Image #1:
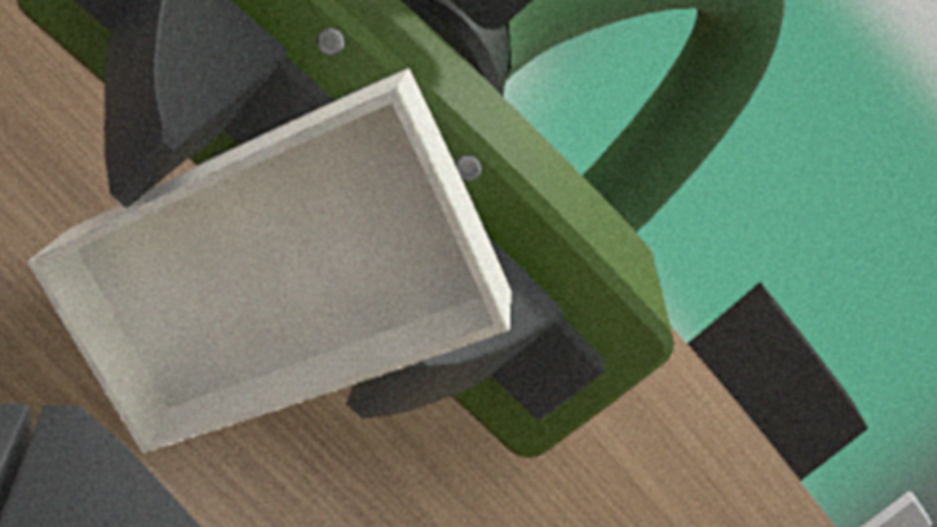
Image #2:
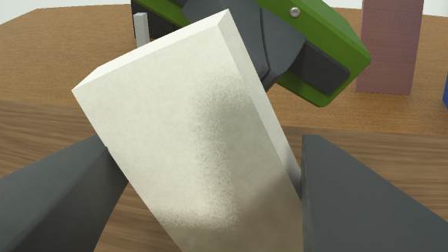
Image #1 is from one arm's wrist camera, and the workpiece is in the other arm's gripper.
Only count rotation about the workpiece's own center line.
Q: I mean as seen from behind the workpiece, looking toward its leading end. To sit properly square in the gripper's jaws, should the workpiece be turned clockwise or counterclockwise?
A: clockwise

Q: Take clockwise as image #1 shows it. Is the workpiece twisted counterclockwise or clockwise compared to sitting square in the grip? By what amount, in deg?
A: 22° clockwise

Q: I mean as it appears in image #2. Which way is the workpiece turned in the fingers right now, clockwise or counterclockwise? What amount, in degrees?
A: 22° counterclockwise
